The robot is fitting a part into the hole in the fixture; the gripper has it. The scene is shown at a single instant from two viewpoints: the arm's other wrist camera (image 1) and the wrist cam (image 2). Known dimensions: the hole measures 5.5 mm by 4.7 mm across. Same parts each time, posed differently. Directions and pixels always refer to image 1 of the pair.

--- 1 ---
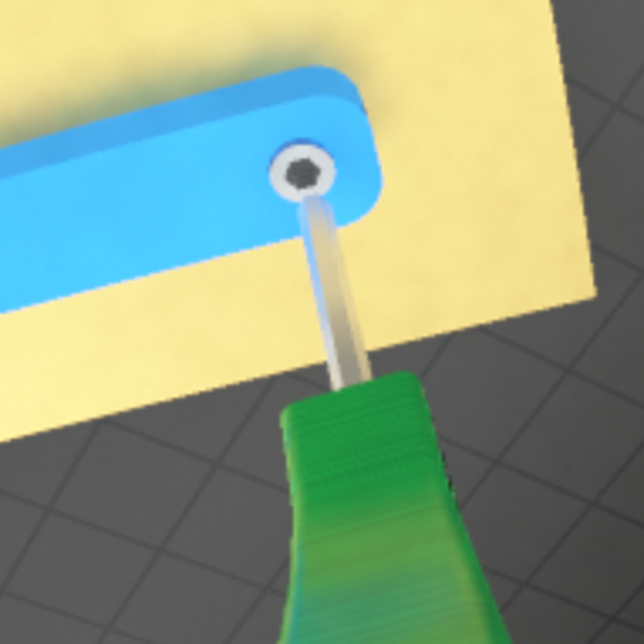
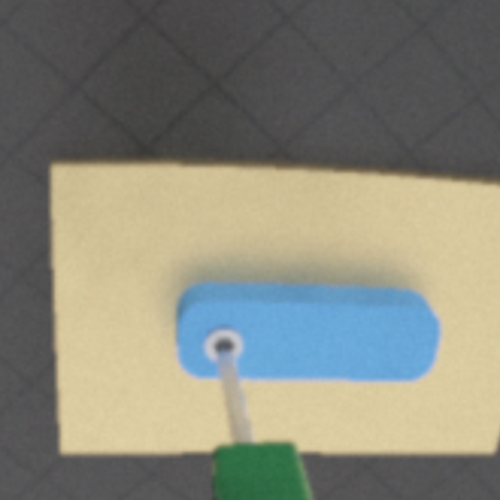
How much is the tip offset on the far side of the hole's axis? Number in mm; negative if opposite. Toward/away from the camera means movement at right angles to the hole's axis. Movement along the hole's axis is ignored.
1.2

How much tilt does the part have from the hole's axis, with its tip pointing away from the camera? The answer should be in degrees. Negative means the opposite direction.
-3

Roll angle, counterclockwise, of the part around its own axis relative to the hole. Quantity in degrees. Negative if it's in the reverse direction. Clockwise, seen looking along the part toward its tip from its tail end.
-2

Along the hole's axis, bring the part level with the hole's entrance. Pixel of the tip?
(308, 180)

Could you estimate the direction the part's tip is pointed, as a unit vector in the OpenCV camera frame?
[-0.07, -0.66, 0.74]

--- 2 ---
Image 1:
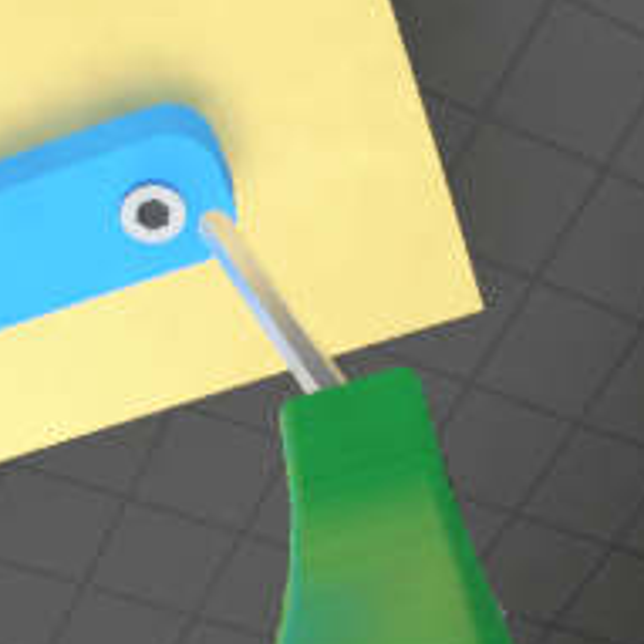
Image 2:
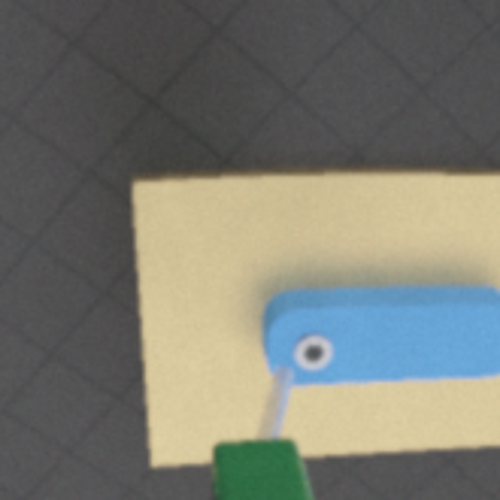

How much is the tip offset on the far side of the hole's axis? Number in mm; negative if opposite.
-2.9

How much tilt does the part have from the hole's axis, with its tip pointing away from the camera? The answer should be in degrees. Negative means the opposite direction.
-1

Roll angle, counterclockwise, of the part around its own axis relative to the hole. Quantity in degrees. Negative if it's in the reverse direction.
-1

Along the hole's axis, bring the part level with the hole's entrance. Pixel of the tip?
(210, 194)

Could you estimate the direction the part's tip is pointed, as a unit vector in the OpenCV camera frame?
[-0.33, -0.60, 0.72]

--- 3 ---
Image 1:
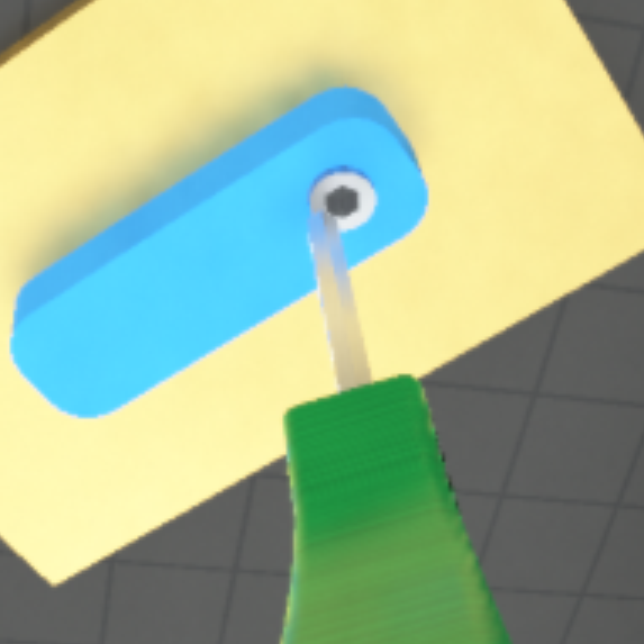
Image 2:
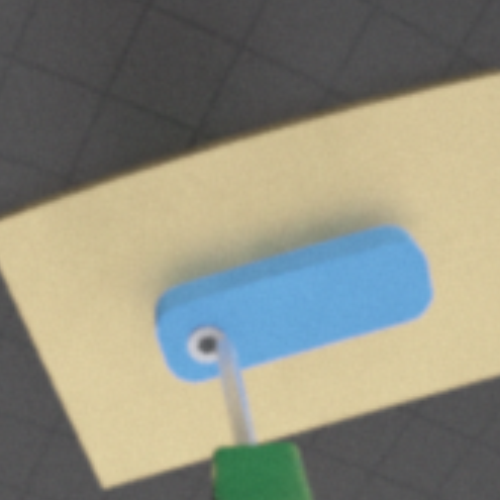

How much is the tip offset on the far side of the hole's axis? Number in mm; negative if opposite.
1.3

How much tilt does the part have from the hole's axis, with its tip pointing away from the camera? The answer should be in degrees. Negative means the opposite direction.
0

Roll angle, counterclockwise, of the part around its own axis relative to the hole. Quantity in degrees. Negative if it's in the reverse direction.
0

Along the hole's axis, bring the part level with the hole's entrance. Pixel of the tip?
(319, 215)

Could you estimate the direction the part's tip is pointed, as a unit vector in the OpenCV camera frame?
[-0.05, -0.63, 0.77]
